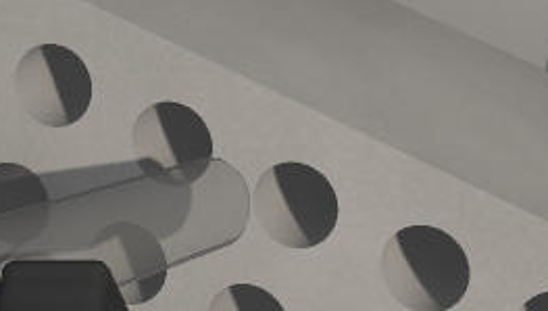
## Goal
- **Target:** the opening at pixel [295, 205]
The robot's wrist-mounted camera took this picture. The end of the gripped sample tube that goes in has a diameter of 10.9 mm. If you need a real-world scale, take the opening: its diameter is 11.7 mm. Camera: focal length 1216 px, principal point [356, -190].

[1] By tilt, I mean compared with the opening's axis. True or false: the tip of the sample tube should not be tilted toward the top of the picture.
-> False
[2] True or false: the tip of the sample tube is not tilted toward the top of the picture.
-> True
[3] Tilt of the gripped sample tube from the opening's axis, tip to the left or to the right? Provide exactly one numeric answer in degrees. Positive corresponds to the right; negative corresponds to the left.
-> 18
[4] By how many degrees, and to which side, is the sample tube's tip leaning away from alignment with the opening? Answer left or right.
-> 18 degrees, right
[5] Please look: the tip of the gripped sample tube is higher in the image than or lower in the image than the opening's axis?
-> Higher
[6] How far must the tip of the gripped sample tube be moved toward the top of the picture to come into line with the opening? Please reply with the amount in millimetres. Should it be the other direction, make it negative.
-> -4
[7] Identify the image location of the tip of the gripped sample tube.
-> [218, 200]
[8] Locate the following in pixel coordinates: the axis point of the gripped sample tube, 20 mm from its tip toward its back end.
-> [106, 237]
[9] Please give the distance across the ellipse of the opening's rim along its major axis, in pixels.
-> 90
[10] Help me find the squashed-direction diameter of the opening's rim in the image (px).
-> 81
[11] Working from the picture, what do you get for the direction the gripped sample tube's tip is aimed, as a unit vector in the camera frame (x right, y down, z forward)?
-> [0.53, 0.07, 0.85]
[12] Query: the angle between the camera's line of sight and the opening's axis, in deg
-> 28
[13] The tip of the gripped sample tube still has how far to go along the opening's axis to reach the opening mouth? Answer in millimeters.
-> 10 mm
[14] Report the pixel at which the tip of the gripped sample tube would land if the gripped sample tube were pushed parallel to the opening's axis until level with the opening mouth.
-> [244, 171]
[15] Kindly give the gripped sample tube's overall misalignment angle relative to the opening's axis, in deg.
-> 20
